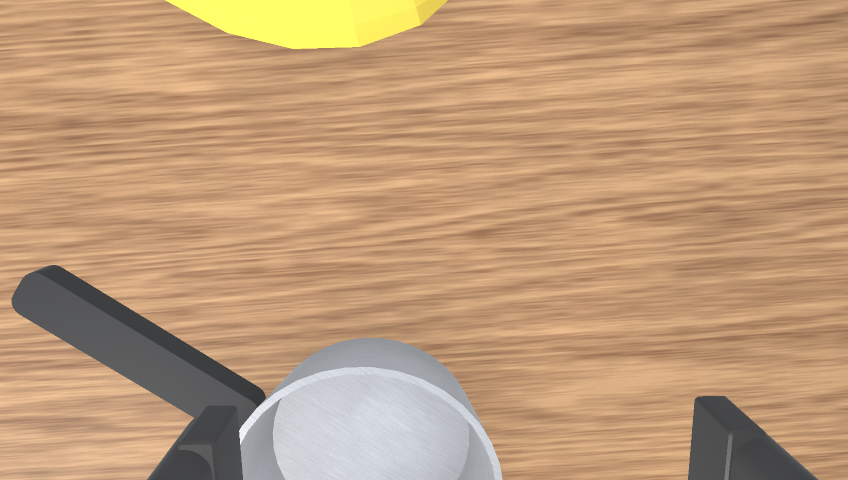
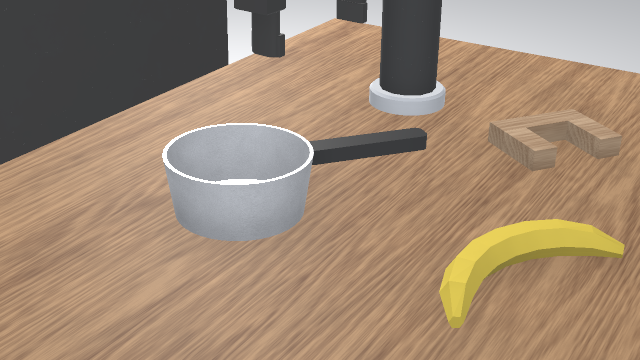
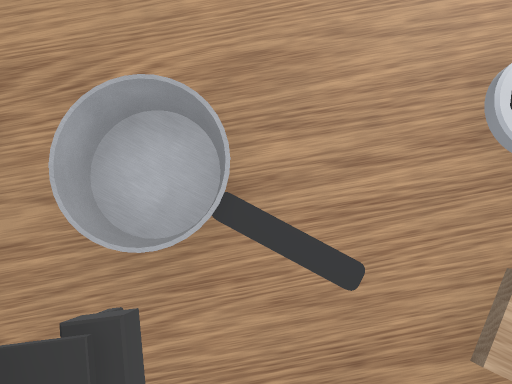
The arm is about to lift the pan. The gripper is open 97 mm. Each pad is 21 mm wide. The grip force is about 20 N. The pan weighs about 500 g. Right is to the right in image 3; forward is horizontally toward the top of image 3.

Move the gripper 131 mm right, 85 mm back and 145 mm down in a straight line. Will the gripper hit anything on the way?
No
